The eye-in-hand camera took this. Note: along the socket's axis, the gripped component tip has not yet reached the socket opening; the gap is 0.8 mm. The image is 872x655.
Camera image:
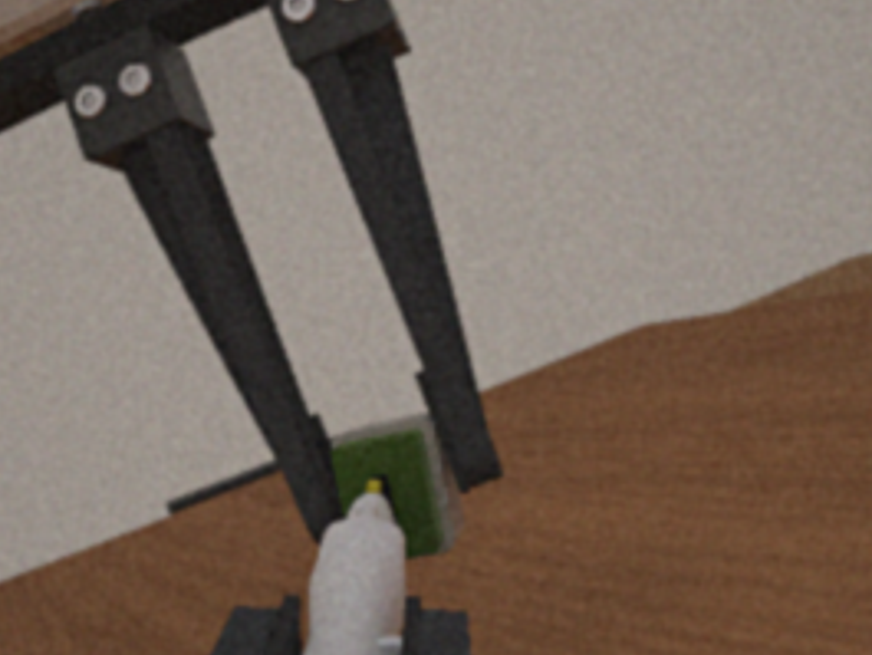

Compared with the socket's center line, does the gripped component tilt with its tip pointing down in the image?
no
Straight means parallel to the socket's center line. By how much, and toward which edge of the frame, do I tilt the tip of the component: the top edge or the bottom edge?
11° toward the bottom edge
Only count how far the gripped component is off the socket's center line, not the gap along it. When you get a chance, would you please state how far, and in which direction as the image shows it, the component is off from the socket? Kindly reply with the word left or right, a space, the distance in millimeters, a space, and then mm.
left 1.4 mm
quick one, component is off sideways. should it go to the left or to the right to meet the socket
to the right
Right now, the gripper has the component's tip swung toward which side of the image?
Left
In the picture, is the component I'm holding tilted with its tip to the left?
Yes
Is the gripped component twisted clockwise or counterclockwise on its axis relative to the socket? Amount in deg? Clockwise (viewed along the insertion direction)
clockwise, 12 degrees
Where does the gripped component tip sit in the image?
(374, 501)
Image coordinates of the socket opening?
(385, 500)
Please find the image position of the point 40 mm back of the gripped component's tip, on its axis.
(354, 621)
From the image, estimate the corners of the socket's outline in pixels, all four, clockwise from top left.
(374, 478), (386, 475), (396, 522), (383, 524)
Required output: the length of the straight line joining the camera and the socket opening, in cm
16.9 cm
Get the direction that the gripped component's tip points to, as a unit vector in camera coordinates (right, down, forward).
[0.02, -0.19, 0.98]
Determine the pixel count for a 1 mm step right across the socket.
7.0
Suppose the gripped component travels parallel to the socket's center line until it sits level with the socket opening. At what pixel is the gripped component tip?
(375, 501)
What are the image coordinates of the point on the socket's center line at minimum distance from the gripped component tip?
(384, 501)
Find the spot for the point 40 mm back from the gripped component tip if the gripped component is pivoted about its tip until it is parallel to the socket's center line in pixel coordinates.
(314, 550)
